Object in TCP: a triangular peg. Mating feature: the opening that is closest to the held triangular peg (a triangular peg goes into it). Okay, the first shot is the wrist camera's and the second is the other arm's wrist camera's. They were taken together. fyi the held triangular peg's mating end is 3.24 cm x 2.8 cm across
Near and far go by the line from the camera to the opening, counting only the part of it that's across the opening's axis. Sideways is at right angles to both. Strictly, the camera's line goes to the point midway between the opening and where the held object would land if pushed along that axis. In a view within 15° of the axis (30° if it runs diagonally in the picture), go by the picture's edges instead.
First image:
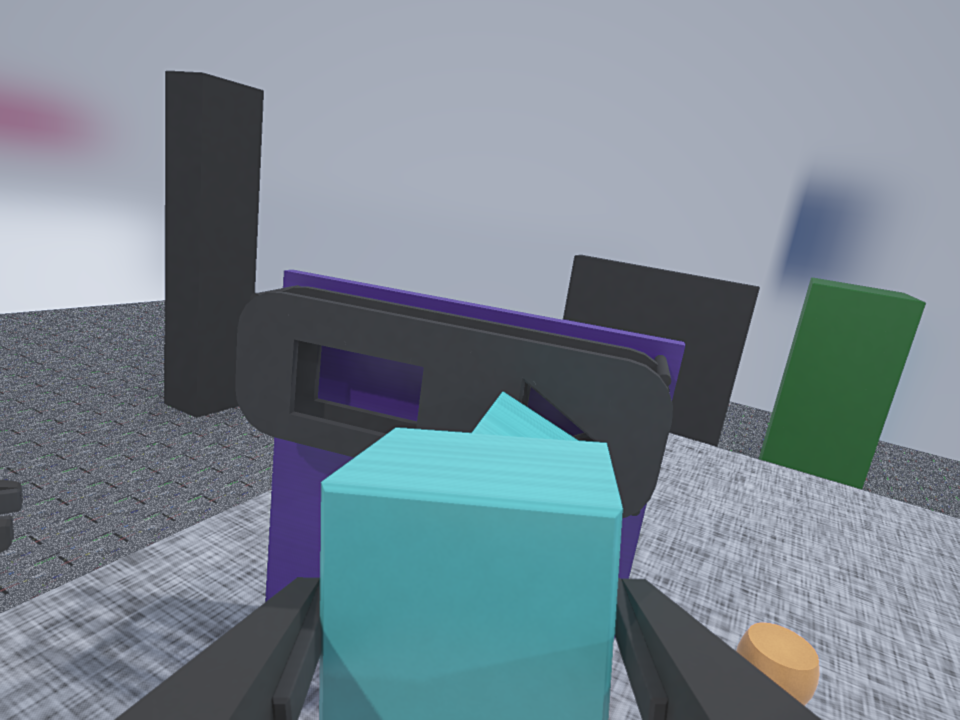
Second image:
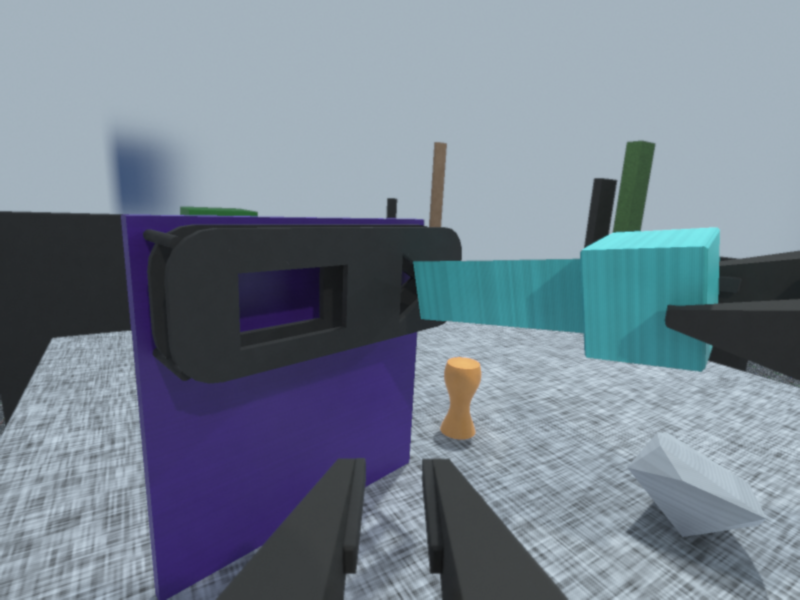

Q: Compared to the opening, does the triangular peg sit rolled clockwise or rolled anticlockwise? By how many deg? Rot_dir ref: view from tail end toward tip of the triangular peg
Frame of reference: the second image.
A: 8 degrees anticlockwise
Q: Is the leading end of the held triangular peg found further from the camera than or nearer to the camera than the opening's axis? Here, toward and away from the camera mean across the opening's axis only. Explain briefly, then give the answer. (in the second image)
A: The second image: tip at x=427, y=286, opening at x=415, y=286
The first image: tip at x=526, y=437, opening at x=544, y=434
Let g be the gap along the axis, d the offset away from the second image's camera, and s the offset downward in the second image
s ≈ -1.6 mm
In the second image it looks 6.7 mm out along the axis: 0.75 g + 0.66 d = 6.7
In the first image it looks -5.4 mm across the axis (right is positive): 1.0 d - 0.05 s = -5.4
Solving: g = 13.8 mm, d = -5.5 mm
=> nearer
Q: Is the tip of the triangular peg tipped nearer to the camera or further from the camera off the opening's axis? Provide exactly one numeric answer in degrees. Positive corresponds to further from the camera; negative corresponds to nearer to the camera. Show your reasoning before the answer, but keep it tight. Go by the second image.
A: If it were straight, the triangular peg would be seen about 50° from end-on
It's seen about 53° from end-on
Its tail end leans 53 - 50 = 3° further from the camera, so its tip points nearer to the camera
=> -3
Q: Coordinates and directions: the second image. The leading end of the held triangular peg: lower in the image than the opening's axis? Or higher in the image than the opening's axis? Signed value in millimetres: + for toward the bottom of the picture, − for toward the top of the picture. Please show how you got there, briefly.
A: Tip at x=427, y=286, opening at x=415, y=286
Gap along the axis ≈ 13.8 mm
Pushed straight in, it lands at x=409, y=282
Its miss has a component of 2.6 px toward the top of the picture
Scale that way ≈ 1.69 px/mm
Offset = 2.6 / 1.69 = 1.5 mm
=> -1.5
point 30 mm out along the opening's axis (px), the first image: x=531, y=465
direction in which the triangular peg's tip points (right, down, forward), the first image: [0.15, -0.10, 0.98]
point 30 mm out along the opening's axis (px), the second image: x=455, y=295
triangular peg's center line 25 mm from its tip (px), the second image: x=465, y=287
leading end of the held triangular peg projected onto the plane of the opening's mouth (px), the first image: x=532, y=425
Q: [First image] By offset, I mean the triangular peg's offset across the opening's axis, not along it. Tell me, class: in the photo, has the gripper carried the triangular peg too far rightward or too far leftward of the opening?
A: It has carried it too far leftward.
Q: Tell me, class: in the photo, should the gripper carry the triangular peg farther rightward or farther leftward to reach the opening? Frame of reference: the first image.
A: It should carry it farther rightward.
